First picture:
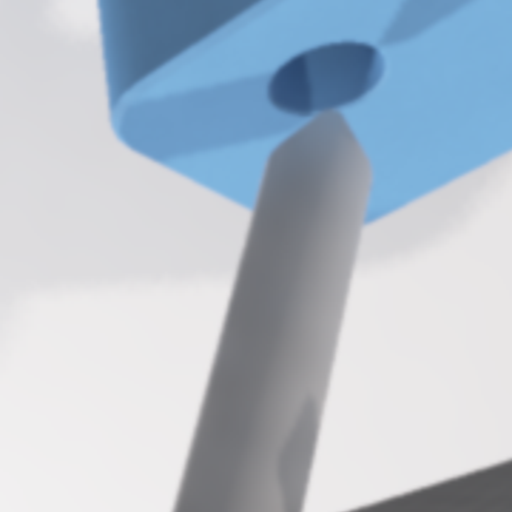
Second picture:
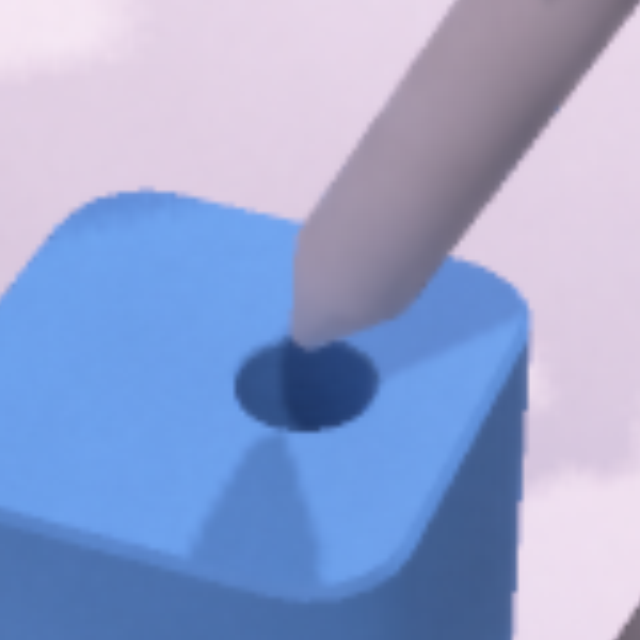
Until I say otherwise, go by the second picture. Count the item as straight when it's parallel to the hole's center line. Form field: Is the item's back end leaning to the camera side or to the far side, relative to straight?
The back end leans 12.2° to the camera side.
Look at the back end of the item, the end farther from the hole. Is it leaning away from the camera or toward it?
Toward it
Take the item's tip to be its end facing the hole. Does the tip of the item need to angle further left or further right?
Further right
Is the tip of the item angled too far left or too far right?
Too far left
